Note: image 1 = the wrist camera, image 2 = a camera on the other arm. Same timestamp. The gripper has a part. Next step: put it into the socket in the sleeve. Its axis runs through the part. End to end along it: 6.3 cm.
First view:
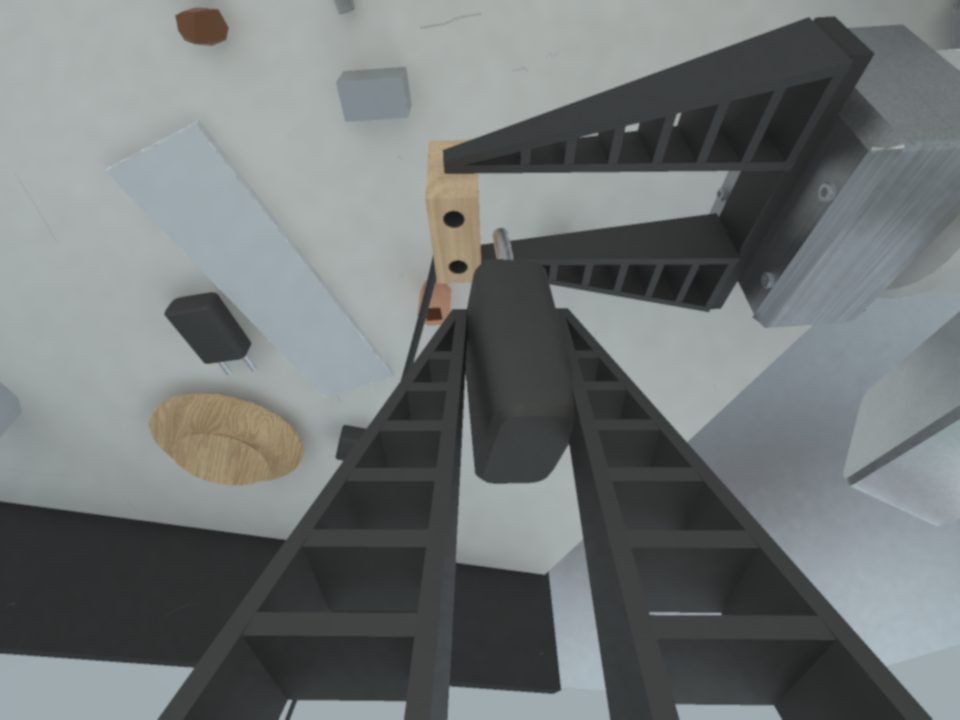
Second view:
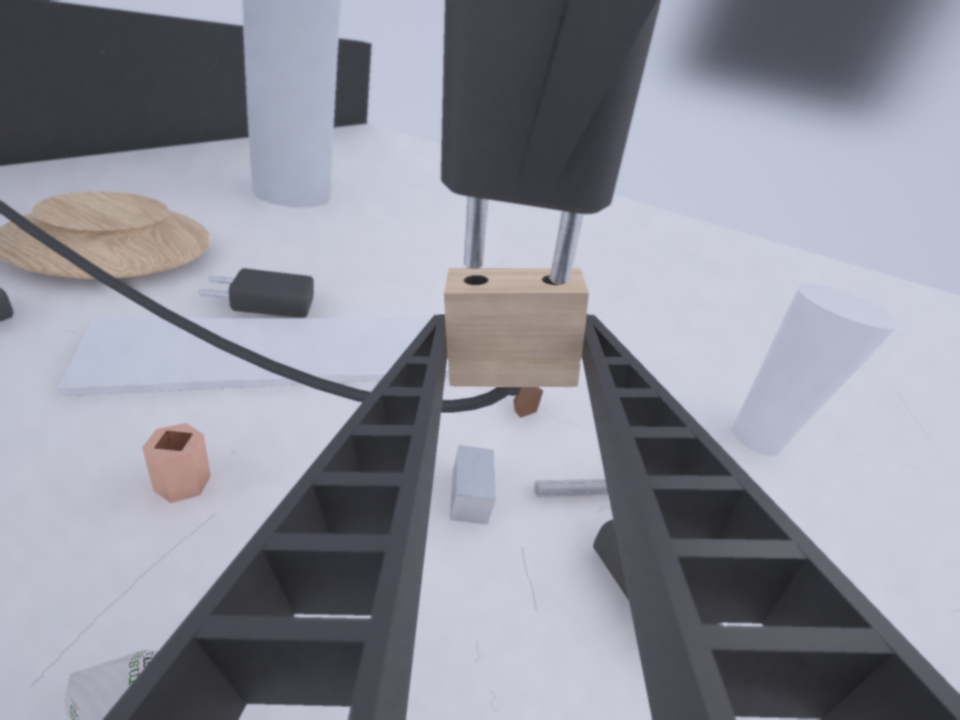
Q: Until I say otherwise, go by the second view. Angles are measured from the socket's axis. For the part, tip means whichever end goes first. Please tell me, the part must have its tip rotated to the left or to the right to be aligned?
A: To the right.
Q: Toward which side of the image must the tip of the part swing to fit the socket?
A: Right
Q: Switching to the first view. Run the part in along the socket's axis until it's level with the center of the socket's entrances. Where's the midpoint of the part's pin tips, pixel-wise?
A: [493, 244]
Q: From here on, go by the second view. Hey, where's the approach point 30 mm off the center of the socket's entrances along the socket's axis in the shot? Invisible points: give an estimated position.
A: [518, 147]
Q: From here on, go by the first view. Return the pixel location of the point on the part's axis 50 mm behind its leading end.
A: [518, 402]
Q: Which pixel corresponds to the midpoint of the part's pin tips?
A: [493, 260]
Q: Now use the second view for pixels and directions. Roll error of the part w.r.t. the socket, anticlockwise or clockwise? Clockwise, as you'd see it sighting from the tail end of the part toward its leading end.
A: Clockwise
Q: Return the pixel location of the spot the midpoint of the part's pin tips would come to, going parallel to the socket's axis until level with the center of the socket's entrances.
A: [514, 300]
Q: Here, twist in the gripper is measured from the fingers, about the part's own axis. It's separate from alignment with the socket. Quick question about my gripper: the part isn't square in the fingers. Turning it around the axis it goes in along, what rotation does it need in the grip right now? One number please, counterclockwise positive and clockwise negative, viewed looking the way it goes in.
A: 11°
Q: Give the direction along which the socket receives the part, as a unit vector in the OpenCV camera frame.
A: [0.02, 0.83, 0.56]
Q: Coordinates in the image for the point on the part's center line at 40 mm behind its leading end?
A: [544, 58]
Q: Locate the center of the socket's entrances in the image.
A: [515, 279]
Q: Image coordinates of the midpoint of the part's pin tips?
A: [515, 273]
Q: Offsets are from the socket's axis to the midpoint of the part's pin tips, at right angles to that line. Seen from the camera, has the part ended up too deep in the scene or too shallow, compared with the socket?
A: Too shallow
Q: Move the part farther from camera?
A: Yes
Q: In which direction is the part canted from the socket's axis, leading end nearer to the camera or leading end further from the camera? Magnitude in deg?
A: Further, 4°
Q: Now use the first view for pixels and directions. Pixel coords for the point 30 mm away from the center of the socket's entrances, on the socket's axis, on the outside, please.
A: [455, 324]
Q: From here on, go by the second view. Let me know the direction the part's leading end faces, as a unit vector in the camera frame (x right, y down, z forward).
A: [-0.07, 0.78, 0.62]
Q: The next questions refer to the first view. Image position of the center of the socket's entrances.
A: [456, 244]
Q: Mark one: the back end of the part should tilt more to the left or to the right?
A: left
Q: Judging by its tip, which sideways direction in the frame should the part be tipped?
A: Right
